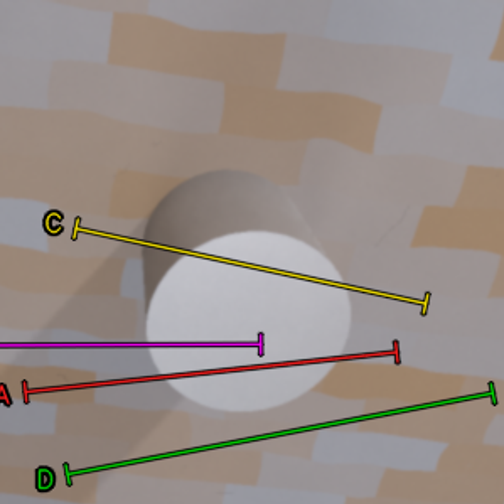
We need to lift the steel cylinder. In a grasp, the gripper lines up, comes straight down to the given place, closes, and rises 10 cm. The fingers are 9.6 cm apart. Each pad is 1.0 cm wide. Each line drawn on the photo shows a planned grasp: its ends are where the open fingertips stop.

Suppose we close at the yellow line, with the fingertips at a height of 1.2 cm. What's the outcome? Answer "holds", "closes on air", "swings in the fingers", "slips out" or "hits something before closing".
holds
